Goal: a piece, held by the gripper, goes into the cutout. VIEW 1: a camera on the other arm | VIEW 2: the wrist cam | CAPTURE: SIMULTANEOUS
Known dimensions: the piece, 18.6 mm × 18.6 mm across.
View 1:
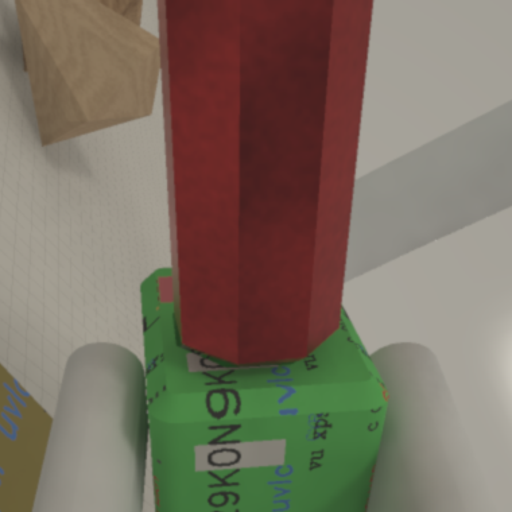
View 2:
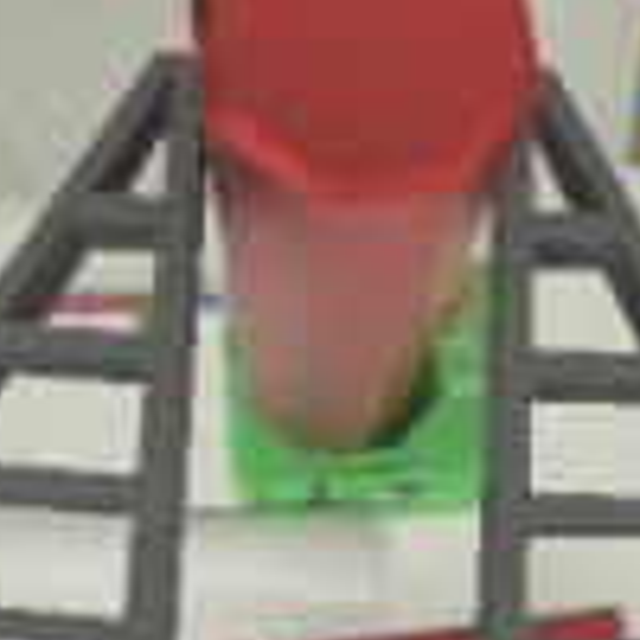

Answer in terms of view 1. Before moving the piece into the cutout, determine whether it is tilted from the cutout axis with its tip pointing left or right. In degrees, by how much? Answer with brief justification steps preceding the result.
Tip at [254, 328]
30 mm back along its center line: [260, 54]
If it were straight, that would be at [265, 55]
The difference has a component of 5.5 px left
At about 10.54 px/mm, that's 5.5 / 10.54 = 0.5 mm
Its tail end leans asin(0.5 / 30) = 1° that way, so its tip points right
Answer: right, 1 degree
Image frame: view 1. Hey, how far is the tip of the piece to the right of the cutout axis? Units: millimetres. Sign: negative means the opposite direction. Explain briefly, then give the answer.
Tip at [254, 328], cutout at [247, 324]
Gap along the axis ≈ 2.0 mm
Pushed straight in, it lands at [253, 342]
Its miss has a component of 6.6 px right
Scale that way ≈ 8.01 px/mm
Offset = 6.6 / 8.01 = 0.8 mm
Answer: 0.8
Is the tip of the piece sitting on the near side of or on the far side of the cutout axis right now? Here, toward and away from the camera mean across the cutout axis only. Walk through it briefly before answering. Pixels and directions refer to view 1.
Tip at [254, 328], cutout at [247, 324]
Gap along the axis ≈ 2.0 mm
Pushed straight in, it lands at [253, 342]
Its miss has a component of 17.2 px to the near side
Scale that way ≈ 4.2 px/mm
Offset = 17.2 / 4.2 = 4.1 mm
Answer: near side
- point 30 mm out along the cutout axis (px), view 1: [257, 68]
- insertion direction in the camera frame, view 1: [0.01, 0.79, 0.61]
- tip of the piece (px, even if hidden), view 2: [323, 374]
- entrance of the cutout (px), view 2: [359, 373]
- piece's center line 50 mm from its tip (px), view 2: [335, 277]
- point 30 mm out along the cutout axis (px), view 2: [365, 327]
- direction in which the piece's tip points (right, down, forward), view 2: [0.02, 0.43, 0.90]
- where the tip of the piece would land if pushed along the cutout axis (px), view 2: [323, 376]
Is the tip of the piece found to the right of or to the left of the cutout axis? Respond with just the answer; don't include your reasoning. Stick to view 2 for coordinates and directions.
left
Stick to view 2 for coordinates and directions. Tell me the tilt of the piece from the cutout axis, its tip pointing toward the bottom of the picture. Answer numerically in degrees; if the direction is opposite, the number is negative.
1
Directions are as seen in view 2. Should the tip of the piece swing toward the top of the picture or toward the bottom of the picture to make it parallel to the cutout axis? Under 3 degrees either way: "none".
none
